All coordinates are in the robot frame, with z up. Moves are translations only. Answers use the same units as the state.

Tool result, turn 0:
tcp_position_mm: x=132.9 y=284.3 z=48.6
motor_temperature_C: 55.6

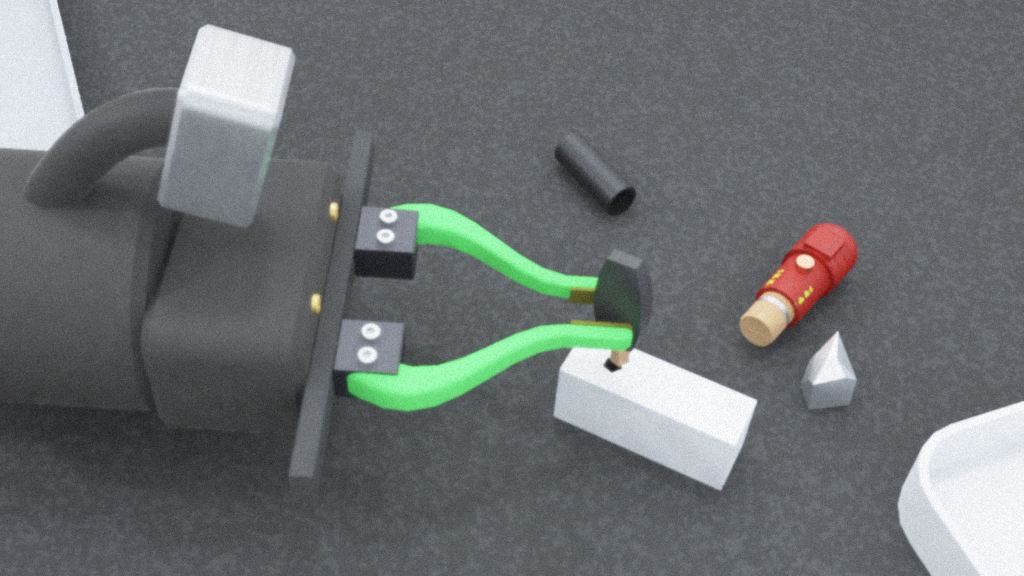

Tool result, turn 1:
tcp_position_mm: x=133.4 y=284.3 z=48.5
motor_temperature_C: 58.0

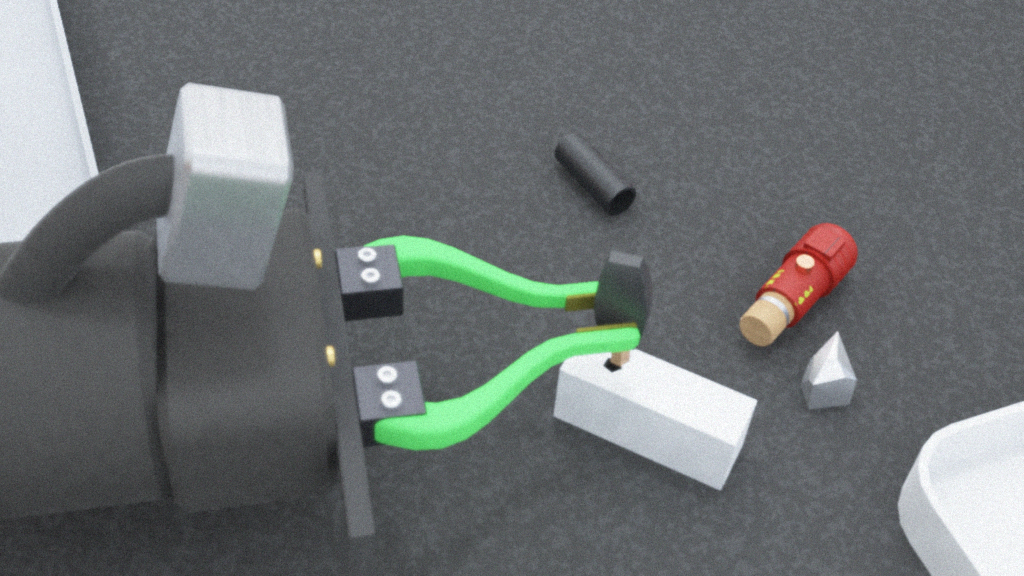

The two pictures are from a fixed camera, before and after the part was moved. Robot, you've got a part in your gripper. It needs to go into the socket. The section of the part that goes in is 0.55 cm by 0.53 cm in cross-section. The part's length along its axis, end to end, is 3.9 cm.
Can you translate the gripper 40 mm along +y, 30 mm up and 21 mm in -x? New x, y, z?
x=112.4 y=324.3 z=78.5
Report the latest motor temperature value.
58.0 C
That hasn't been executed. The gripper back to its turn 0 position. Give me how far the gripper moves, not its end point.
x=-0.5 y=0.0 z=0.1
